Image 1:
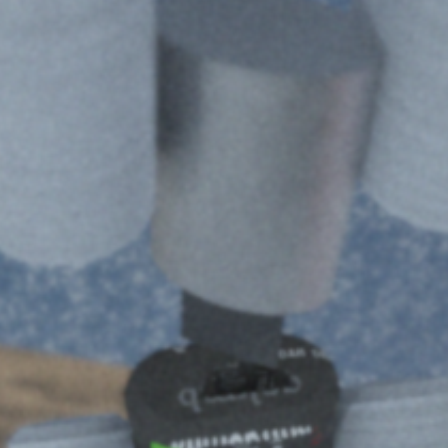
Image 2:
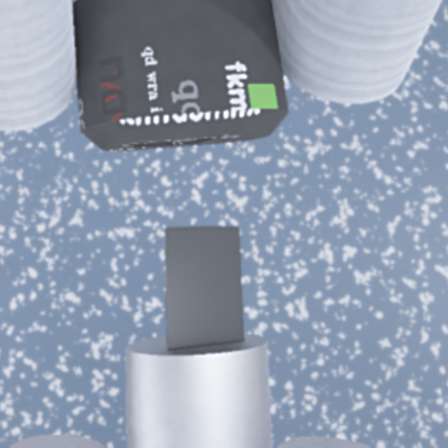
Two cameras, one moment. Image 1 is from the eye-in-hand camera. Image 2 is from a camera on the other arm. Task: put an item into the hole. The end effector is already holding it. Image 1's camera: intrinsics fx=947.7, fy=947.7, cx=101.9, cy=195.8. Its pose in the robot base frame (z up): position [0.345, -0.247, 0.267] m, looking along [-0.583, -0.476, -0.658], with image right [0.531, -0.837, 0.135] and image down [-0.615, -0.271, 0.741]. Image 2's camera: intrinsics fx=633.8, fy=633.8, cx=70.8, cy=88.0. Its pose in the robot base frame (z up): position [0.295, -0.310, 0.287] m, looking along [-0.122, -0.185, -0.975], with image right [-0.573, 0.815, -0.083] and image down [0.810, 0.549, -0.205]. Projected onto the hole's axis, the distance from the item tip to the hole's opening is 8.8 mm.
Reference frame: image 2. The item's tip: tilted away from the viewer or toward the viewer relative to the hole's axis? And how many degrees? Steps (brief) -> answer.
If it were straight, the item would be seen about 90° from end-on
It's seen about 92° from end-on
Its back end leans 92 - 90 = 2° away from the viewer, so its tip points toward the viewer
Answer: 2 deg toward

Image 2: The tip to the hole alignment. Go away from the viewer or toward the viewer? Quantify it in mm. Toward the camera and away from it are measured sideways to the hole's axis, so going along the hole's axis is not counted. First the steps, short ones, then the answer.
Image 2: tip at (194, 226), hole at (170, 143)
Image 1: tip at (232, 342), hole at (245, 377)
Let g be the gap along the axis, d the offset away from image 2's camera, and s the offset to the right in image 2
s ≈ 1.4 mm
In image 2 it looks 8.6 mm out along the axis: 0.99 g + 0.12 d = 8.6
In image 1 it looks 3.2 mm out along the axis: 0.48 g + 0.83 d - 0.27 s = 3.2
Solving: g = 8.8 mm, d = -0.8 mm
Answer: 0.8 mm away

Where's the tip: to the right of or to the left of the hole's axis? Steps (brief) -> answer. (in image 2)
Tip at (194, 226), hole at (170, 143)
Gap along the axis ≈ 8.8 mm
Pushed straight in, it lands at (184, 140)
Its miss has a component of 13.8 px to the right
Scale that way ≈ 9.54 px/mm
Offset = 13.8 / 9.54 = 1.4 mm
Answer: right

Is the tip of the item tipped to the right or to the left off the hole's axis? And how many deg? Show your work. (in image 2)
Tip at (194, 226)
10 mm back along its center line: (197, 329)
If it were straight, that would be at (207, 329)
The difference has a component of 9.0 px to the left
At about 10.24 px/mm, that's 9.0 / 10.24 = 0.9 mm
Its back end leans asin(0.9 / 10) = 5° that way, so its tip points to the right
Answer: 5 deg right

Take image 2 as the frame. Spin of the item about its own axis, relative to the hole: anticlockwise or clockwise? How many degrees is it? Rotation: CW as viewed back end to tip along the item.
27 deg clockwise
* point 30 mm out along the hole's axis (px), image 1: (241, 185)
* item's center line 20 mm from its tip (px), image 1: (246, 196)
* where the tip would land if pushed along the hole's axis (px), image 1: (234, 388)
